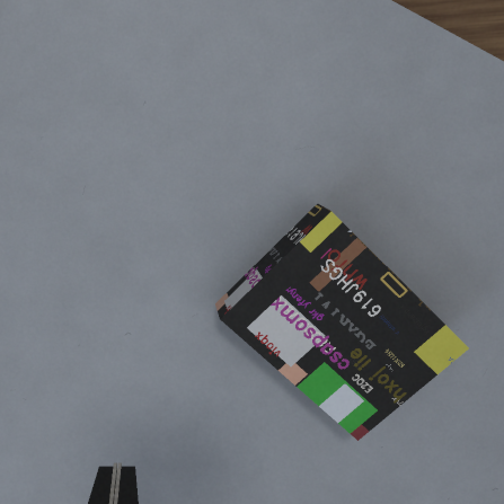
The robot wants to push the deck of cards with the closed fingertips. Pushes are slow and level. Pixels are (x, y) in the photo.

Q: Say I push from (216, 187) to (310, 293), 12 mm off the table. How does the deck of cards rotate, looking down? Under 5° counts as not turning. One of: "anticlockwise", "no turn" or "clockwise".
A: no turn
